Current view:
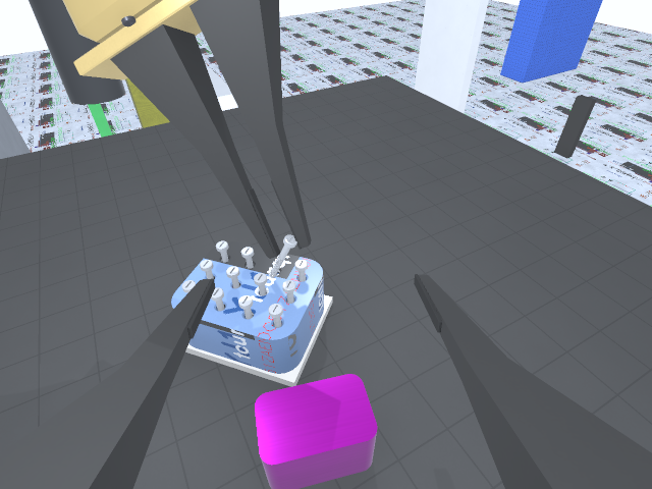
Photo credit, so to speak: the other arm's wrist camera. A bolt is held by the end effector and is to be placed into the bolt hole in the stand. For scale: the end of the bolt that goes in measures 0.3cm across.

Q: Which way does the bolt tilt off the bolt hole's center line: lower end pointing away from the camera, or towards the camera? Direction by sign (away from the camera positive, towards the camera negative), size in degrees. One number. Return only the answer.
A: 8
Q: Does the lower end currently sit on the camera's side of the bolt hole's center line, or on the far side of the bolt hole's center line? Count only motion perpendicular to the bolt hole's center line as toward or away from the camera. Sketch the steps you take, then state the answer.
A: Lower end at x=272, y=275, bolt hole at x=275, y=270
Gap along the axis ≈ 2.2 mm
Pushed straight in, it lands at x=272, y=279
Its miss has a component of 7.5 px towards the camera
Scale that way ≈ 1.52 px/mm
Offset = 7.5 / 1.52 = 4.9 mm
So: Camera's side
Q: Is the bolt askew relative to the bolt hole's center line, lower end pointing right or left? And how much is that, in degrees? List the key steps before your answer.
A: Lower end at x=272, y=275
20 mm back along its center line: x=287, y=247
If it were straight, that would be at x=266, y=242
The difference has a component of 19.5 px right
At about 2.36 px/mm, that's 19.5 / 2.36 = 8.3 mm
Its back end leans asin(8.3 / 20) = 25° that way, so its lower end points left
So: Left, 25°
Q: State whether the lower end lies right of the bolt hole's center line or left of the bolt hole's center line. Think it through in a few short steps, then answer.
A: Lower end at x=272, y=275, bolt hole at x=275, y=270
Gap along the axis ≈ 2.2 mm
Pushed straight in, it lands at x=272, y=279
Its miss has a component of 4.3 px left
Scale that way ≈ 2.16 px/mm
Offset = 4.3 / 2.16 = 2.0 mm
So: Left
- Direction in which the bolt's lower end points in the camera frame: [-0.41, 0.66, 0.63]
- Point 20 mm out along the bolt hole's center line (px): x=271, y=238
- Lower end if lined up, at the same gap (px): x=275, y=267
